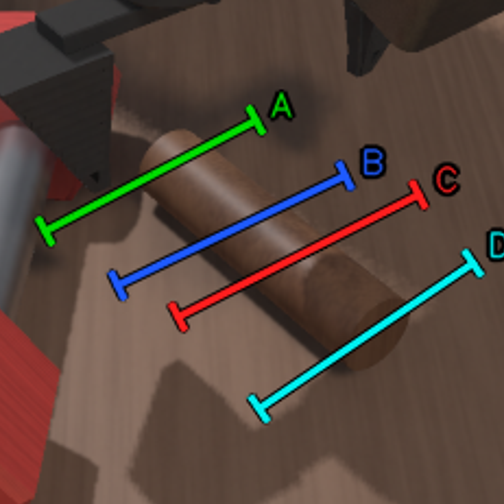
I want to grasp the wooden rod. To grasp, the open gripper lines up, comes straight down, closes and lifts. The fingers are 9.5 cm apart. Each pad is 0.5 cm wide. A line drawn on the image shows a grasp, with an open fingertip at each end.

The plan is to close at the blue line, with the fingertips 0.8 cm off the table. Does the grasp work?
Yes.
